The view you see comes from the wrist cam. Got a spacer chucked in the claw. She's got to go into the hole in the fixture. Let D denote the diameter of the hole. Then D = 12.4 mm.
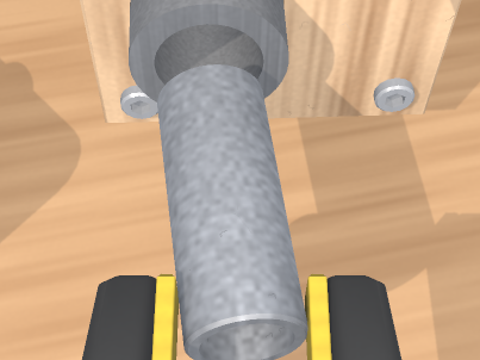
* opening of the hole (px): x=209, y=64
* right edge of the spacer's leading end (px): x=262, y=95
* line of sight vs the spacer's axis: 50.6°
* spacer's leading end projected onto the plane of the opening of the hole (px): x=209, y=80
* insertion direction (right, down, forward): [-0.05, -0.87, 0.50]
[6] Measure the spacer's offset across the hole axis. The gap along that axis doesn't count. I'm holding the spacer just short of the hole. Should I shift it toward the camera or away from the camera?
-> I should shift it toward the camera.
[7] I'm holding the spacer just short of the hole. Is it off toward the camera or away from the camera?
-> It's off away from the camera.
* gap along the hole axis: 3.1 mm
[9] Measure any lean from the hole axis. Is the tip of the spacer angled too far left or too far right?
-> Too far left
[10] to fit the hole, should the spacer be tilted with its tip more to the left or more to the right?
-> right
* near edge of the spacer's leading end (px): x=209, y=64
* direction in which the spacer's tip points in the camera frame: [-0.14, -0.86, 0.49]
